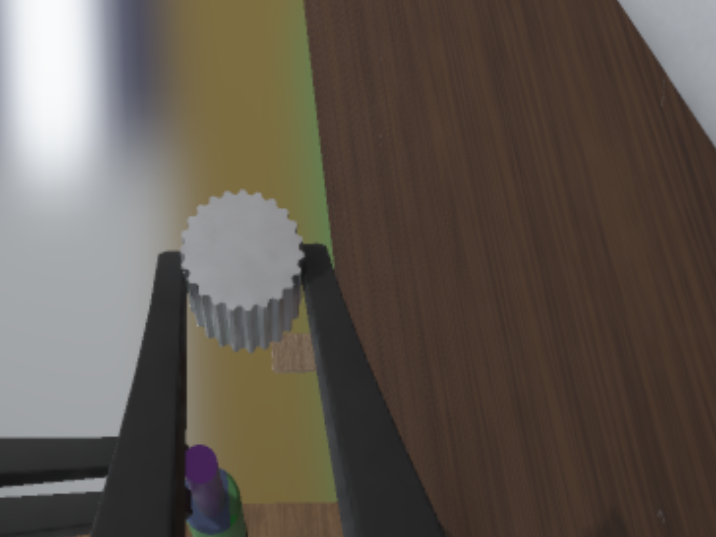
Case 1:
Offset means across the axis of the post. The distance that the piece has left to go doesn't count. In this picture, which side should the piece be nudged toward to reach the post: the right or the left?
It should be nudged toward the left.
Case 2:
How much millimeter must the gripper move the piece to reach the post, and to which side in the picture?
8.7 mm to the left
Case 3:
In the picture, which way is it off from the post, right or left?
right
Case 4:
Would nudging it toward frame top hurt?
Yes
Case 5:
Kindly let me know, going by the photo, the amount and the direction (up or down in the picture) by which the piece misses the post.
Up, 25.4 mm
